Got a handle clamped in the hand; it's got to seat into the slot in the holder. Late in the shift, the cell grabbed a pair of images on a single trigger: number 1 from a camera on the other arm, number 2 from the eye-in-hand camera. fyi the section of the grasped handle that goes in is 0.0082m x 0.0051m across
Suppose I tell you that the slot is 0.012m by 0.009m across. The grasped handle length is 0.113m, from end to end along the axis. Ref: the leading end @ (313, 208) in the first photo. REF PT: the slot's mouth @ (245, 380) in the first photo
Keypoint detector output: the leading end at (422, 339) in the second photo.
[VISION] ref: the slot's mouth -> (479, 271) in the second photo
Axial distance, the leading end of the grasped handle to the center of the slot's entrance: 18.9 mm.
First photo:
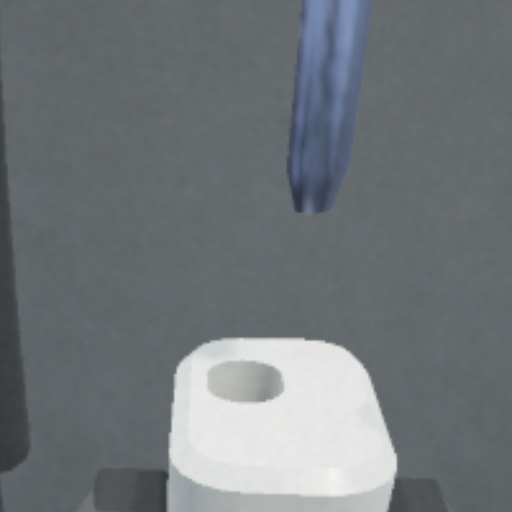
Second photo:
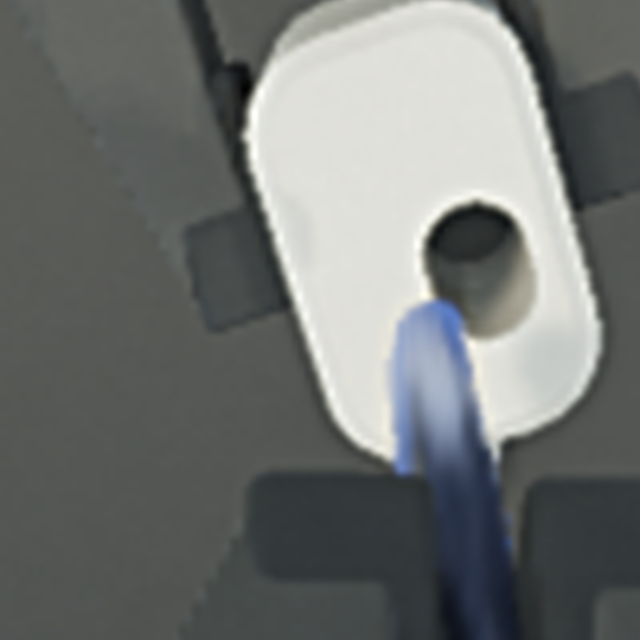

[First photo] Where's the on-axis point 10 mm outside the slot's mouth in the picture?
(252, 295)

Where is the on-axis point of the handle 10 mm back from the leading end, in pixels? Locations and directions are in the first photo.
(326, 95)

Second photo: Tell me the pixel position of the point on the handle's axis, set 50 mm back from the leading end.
(463, 589)

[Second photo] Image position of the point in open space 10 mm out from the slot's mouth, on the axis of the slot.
(485, 295)

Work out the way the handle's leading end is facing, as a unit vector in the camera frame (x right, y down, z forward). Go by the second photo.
[0.08, -0.46, 0.89]

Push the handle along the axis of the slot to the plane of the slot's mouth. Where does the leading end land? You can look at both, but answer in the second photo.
(417, 289)

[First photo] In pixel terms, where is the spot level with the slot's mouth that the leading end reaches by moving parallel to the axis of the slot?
(291, 382)

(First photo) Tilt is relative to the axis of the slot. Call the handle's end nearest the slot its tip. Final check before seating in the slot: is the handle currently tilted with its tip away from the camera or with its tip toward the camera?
It is tilted with its tip 3° toward the camera.

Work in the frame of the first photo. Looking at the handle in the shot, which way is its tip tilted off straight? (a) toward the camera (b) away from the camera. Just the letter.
a

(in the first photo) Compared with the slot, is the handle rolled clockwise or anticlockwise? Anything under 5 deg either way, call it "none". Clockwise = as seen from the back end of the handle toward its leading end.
clockwise

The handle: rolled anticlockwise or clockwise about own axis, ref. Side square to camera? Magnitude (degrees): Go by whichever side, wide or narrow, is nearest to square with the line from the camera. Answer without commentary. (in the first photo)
clockwise, 22 deg

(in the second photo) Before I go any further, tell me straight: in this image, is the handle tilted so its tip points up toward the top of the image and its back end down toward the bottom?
Yes
